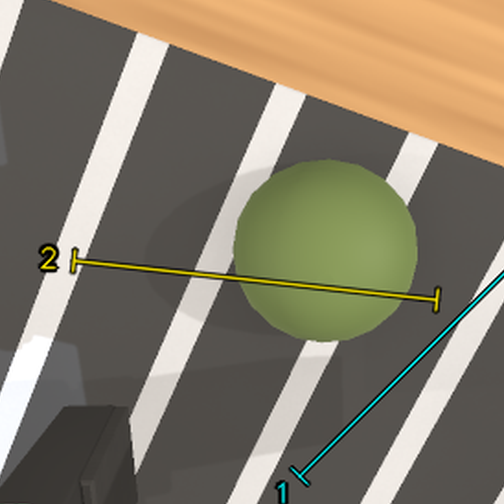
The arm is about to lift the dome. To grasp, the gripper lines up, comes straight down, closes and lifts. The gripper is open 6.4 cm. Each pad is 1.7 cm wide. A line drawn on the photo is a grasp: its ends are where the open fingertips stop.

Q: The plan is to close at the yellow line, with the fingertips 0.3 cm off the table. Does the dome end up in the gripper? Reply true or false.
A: true
